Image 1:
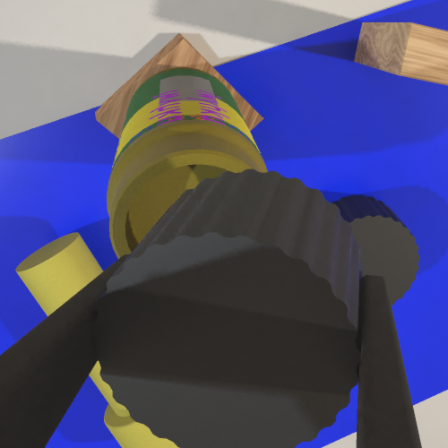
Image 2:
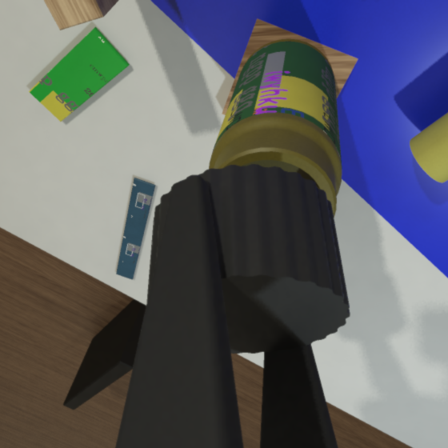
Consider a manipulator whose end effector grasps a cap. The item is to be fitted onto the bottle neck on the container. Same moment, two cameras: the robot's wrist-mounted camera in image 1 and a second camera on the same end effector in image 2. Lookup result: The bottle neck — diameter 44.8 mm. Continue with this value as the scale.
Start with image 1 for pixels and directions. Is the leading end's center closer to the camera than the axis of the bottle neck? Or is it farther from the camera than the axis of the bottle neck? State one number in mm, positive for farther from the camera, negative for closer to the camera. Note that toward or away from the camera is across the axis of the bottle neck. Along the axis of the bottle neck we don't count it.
2
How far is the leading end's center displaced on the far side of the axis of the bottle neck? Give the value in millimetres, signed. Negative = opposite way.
2
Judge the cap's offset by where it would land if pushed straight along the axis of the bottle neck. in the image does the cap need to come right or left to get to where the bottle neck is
left
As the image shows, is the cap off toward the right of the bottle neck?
Yes
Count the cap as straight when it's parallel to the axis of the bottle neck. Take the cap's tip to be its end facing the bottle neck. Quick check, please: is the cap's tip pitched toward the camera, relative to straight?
No
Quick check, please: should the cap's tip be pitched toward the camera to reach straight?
Yes
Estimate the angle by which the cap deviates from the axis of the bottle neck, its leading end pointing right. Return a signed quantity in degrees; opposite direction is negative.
20
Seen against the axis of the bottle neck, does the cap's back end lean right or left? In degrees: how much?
20° left
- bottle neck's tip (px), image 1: (195, 225)
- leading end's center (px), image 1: (257, 266)
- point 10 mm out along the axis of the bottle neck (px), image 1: (197, 243)
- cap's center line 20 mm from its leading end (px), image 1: (238, 319)
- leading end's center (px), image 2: (242, 222)
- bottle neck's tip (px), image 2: (269, 206)
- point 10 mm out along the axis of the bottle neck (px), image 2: (267, 224)
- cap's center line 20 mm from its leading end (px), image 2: (244, 284)
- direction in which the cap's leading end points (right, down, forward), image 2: [0.01, -0.84, 0.55]
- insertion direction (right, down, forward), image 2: [0.18, -0.61, 0.77]
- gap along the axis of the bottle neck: 25 mm
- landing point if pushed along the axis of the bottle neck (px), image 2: (251, 176)
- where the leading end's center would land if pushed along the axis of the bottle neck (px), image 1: (243, 219)
